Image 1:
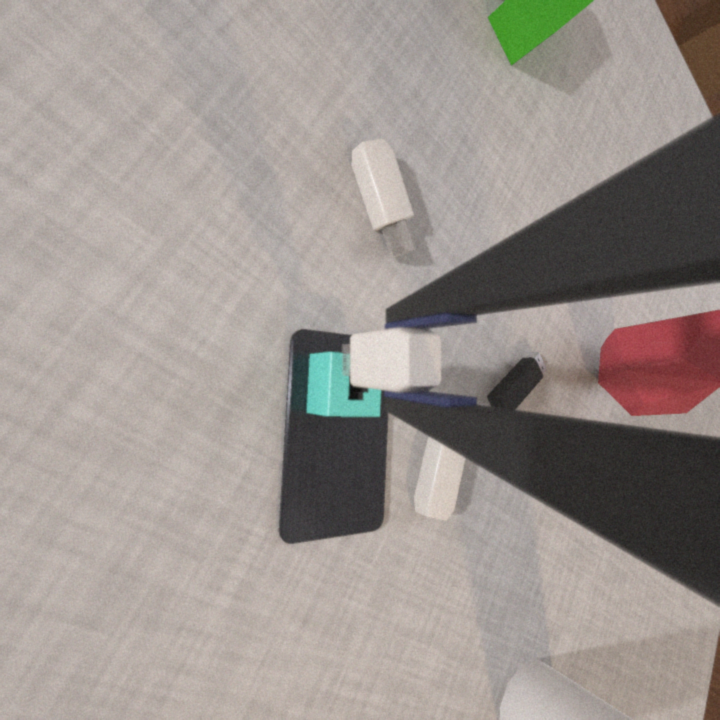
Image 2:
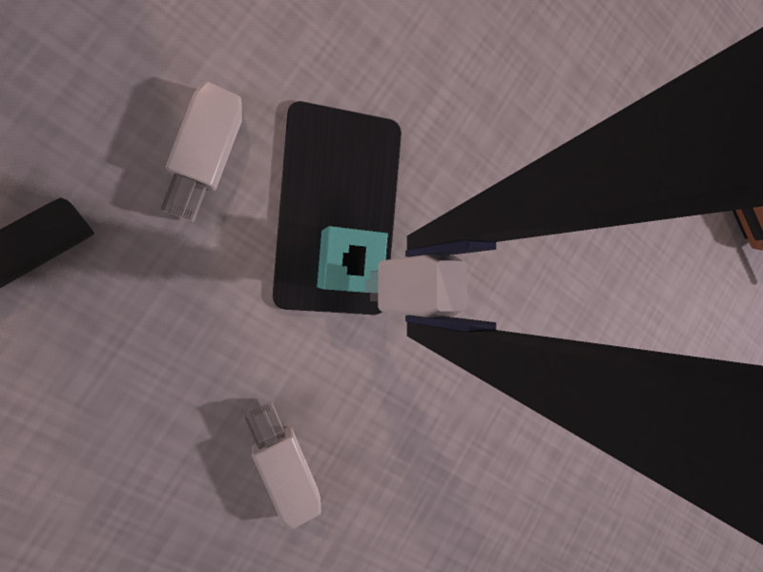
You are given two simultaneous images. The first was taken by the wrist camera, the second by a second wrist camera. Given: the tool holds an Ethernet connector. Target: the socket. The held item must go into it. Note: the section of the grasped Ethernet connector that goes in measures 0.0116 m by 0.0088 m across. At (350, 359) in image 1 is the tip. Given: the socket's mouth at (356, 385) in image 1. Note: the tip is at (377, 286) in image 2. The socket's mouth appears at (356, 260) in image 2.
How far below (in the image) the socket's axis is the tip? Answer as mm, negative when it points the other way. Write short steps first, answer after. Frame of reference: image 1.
Tip at (350, 359), socket at (356, 385)
Gap along the axis ≈ 7.4 mm
Pushed straight in, it lands at (341, 360)
Its miss has a component of 25.0 px toward the top of the picture
Scale that way ≈ 2.5 px/mm
Offset = 25.0 / 2.5 = 10.0 mm
Answer: -10.0

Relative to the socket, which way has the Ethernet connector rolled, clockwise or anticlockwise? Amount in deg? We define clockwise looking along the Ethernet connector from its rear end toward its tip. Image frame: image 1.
4° anticlockwise

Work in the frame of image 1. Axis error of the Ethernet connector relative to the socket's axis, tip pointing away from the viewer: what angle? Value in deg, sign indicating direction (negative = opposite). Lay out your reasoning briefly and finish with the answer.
If it were straight, the Ethernet connector would be seen about 30° from end-on
It's seen about 23° from end-on
Its rear end leans 30 - 23 = 7° toward the viewer, so its tip points away from the viewer
Answer: 7

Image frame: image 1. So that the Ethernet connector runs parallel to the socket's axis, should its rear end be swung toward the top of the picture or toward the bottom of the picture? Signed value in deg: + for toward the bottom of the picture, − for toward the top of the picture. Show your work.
Tip at (350, 359)
50 mm back along its center line: (420, 359)
If it were straight, that would be at (438, 353)
The difference has a component of 6.4 px toward the bottom of the picture
At about 3.58 px/mm, that's 6.4 / 3.58 = 1.8 mm
Its rear end leans asin(1.8 / 50) = 2° that way, so its tip points toward the top of the picture
Answer: -2

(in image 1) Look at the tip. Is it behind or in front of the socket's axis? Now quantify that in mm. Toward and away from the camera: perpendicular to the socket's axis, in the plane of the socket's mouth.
6.8 mm in front

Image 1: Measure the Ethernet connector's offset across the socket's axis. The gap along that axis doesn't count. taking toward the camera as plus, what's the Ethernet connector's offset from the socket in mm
+6.8 mm
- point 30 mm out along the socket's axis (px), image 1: (400, 386)
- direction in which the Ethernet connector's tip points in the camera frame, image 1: [-0.40, 0.00, 0.91]
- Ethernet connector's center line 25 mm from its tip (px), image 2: (406, 286)
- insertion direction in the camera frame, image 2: [-0.28, -0.04, 0.96]
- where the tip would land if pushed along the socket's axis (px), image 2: (372, 285)

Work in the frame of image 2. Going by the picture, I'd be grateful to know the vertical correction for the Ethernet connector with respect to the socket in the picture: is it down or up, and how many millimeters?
Up, 10.1 mm

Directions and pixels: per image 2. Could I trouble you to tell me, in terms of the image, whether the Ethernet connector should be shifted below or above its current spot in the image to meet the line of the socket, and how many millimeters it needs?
Above, 10.1 mm

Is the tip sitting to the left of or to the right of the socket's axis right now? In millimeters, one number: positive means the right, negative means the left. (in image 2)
6.7

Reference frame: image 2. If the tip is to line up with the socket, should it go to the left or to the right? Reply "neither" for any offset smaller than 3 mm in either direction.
left
